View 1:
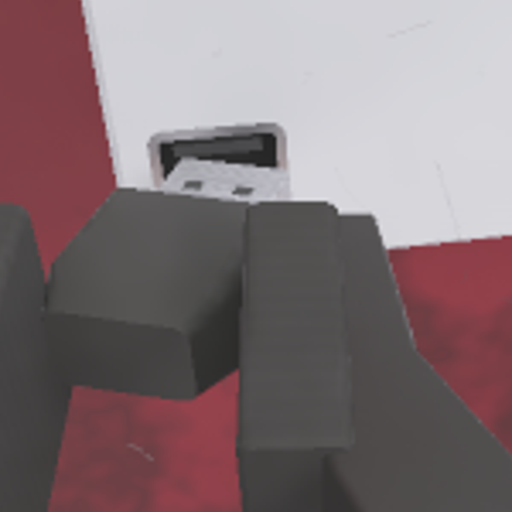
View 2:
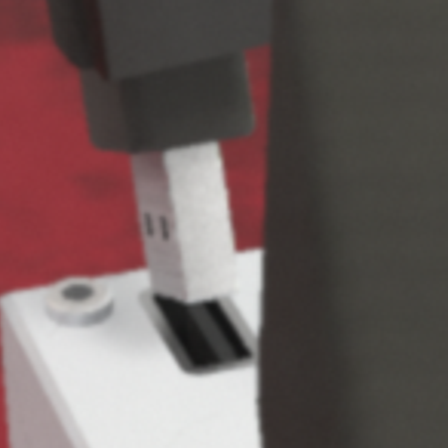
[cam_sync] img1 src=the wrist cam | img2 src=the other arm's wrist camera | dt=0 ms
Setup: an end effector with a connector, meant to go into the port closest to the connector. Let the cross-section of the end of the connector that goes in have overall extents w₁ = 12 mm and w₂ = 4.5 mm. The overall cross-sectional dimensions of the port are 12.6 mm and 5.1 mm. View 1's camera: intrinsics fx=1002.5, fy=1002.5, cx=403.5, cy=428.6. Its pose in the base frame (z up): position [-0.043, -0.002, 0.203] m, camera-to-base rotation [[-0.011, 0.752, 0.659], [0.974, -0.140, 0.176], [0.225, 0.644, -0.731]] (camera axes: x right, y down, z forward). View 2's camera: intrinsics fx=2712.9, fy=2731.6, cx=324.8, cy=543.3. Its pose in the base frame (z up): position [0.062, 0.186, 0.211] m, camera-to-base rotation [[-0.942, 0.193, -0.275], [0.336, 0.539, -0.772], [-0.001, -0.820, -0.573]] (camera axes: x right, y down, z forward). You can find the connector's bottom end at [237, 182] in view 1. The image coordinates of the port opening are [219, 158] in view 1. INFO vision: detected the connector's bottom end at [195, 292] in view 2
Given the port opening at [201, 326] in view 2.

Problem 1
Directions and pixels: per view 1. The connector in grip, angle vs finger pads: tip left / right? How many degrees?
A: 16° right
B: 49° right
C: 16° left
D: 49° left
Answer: A
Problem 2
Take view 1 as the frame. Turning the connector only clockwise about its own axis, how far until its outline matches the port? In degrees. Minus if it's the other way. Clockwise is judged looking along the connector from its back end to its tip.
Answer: -1
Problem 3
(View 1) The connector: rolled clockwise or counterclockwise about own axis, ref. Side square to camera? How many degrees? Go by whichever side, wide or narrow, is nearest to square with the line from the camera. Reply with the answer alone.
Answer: 34° counterclockwise
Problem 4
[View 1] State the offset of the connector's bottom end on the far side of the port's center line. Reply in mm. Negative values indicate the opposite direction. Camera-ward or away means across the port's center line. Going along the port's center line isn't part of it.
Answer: 1.0
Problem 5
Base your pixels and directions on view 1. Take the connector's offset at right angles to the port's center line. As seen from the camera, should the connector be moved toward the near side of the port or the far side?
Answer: near
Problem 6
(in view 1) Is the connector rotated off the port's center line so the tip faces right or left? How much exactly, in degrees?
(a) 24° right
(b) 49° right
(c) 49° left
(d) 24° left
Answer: a
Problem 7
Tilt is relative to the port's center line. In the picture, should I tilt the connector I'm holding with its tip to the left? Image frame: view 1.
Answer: Yes
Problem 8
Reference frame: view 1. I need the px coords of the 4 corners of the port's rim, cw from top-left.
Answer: [157, 142], [275, 131], [278, 174], [164, 185]
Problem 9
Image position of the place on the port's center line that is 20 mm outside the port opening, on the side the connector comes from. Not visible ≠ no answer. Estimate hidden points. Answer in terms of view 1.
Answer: [238, 252]
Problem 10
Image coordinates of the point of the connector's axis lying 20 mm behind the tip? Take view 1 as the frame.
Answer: [169, 283]
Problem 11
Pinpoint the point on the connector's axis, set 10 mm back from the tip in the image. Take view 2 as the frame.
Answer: [175, 167]
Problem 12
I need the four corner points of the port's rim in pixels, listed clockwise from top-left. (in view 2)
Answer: [149, 295], [208, 284], [255, 358], [194, 370]
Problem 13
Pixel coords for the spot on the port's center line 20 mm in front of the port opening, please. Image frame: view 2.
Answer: [194, 100]
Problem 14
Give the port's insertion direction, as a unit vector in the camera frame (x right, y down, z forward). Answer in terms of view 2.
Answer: [0.00, 0.82, 0.57]
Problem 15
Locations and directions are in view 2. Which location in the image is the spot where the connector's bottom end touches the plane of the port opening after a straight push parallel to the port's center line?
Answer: [196, 336]
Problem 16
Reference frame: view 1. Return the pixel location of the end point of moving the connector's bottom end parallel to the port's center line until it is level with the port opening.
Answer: [233, 165]
